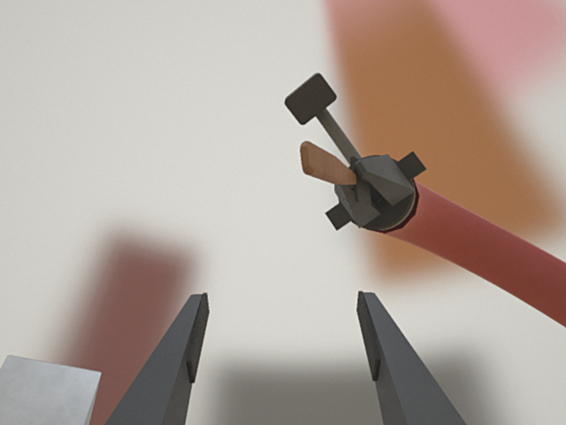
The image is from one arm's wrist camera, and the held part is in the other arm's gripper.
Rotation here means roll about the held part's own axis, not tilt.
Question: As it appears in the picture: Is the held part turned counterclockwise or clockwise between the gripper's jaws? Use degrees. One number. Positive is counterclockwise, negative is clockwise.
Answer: -27.4

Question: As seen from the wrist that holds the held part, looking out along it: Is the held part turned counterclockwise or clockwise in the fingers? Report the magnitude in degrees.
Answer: Counterclockwise, 27.4 degrees
